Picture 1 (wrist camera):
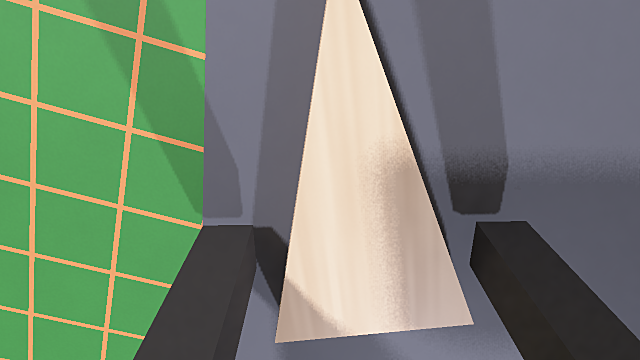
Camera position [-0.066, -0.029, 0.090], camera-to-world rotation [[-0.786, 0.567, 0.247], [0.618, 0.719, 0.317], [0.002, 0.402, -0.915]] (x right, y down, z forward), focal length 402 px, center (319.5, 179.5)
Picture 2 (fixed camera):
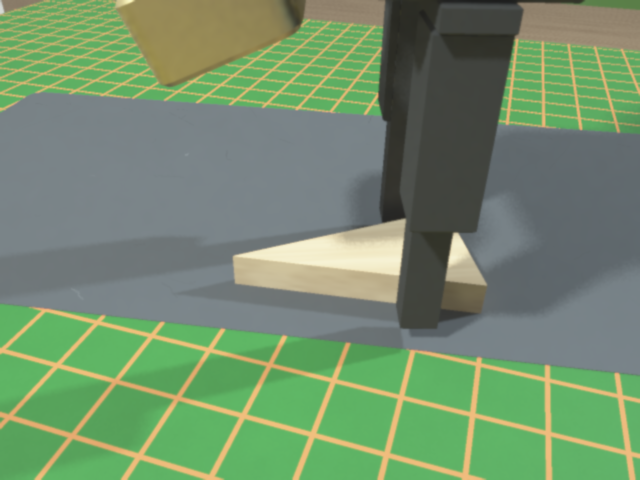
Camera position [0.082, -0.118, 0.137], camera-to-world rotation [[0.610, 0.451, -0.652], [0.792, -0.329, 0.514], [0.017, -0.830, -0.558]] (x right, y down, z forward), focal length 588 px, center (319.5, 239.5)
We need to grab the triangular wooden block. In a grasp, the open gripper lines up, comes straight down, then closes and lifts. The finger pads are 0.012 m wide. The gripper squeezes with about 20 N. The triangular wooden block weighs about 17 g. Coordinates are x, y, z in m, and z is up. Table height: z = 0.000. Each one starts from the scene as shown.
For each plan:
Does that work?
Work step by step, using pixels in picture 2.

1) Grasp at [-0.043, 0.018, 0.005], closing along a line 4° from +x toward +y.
Open fingertips: [348, 233] and [451, 296]
Their height above the table: 0.005 m
Way in: a finger hits the triangular wooden block at [466, 276].
Answer: No.

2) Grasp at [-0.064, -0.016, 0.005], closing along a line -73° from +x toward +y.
Open fingertips: [247, 305] and [333, 237]
Their height above the table: 0.005 m
Way in: clear.
The fingers overlap it by 0.008 m from their tips.
Width at the pads: 0.029 m
Once gripped, the pads press on it about 15° from head-on.
Weight: about 17 g
Center of mass: [387, 261], 0.034 m horizontally from the middle of where it's gripped
The pads can hold that.
Answer: Yes.

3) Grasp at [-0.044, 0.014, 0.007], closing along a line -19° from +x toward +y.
Open fingertips: [360, 225] and [417, 304]
Their height above the table: 0.007 m
Way in: clear.
The fingers overlap it by 0.006 m from their tips.
Width at the pads: 0.036 m
Once gripped, the pads press on it about 15° from head-on.
Weight: about 17 g
Center of mass: [387, 261], 0.001 m horizontally from the middle of where it's gripped
The pads can hold that.
Answer: Yes.
